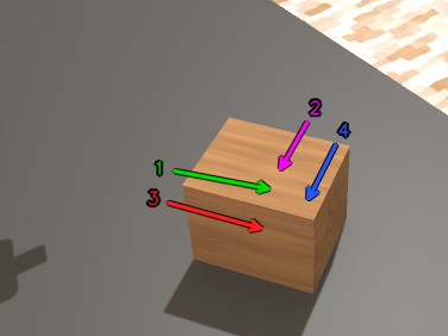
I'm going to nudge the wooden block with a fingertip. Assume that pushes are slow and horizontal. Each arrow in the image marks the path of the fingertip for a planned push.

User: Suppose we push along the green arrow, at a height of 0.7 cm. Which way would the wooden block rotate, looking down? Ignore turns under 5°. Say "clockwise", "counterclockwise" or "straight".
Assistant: clockwise
